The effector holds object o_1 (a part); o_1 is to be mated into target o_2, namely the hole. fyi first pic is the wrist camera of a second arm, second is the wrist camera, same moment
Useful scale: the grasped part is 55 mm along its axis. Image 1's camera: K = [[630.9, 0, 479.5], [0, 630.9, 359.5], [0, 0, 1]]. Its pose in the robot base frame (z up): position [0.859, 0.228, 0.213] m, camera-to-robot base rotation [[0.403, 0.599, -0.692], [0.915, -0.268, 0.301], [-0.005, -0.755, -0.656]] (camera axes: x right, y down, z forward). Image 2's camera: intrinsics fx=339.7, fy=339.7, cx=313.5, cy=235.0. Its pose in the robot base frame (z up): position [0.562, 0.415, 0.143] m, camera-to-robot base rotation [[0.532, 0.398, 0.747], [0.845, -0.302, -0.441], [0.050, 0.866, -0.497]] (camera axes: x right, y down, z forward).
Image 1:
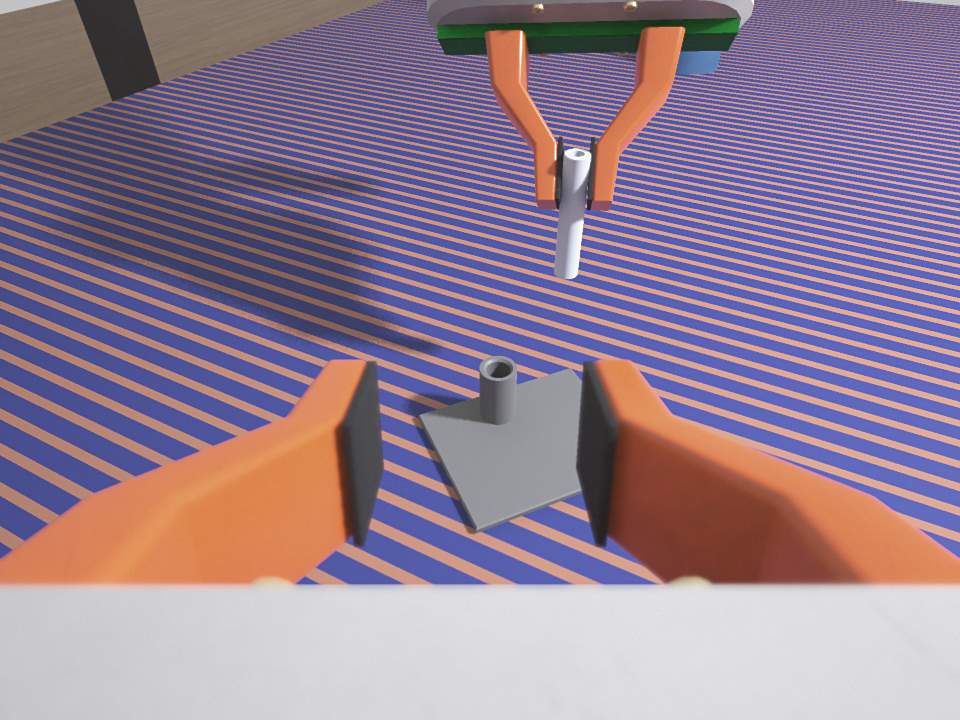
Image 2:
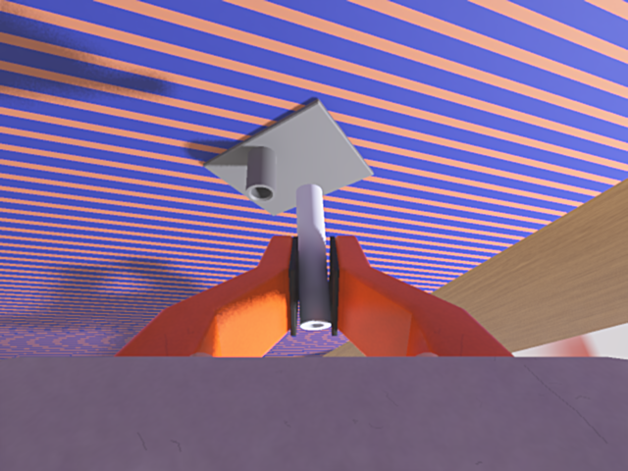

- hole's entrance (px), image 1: (498, 368)
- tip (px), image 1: (565, 272)
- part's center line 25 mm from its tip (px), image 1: (570, 222)
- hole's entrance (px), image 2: (260, 194)
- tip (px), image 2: (308, 192)
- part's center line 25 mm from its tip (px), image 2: (311, 246)
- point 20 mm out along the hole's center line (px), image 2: (259, 225)
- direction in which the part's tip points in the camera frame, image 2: [-0.05, -0.87, 0.50]
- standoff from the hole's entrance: 27.7 mm
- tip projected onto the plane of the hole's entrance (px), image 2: (306, 142)
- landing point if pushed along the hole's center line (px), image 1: (560, 321)

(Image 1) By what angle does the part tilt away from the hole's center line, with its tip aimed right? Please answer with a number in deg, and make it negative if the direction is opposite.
0.0

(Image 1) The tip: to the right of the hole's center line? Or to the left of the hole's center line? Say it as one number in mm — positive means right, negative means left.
26.8

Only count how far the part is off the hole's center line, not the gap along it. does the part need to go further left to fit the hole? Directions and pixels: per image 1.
yes

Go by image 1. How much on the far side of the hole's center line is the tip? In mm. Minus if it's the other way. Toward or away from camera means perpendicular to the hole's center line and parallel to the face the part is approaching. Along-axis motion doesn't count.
35.5

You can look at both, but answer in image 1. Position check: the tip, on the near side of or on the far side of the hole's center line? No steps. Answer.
far side

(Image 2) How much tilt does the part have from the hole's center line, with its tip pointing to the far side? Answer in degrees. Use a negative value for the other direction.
0.0
